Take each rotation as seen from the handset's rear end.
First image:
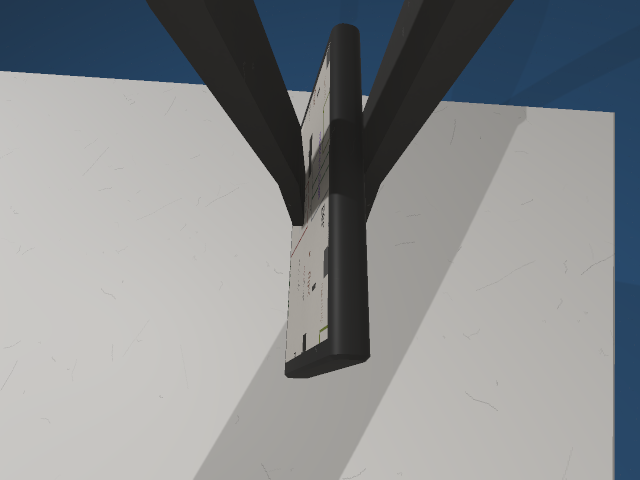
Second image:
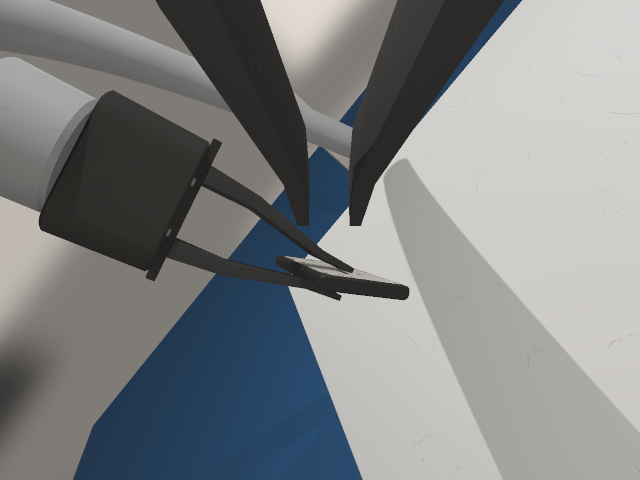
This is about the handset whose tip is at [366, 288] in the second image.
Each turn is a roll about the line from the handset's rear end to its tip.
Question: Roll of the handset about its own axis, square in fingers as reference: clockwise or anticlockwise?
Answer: Clockwise
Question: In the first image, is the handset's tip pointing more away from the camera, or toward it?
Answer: Away
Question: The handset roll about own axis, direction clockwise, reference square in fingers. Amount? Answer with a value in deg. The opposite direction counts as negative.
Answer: 16
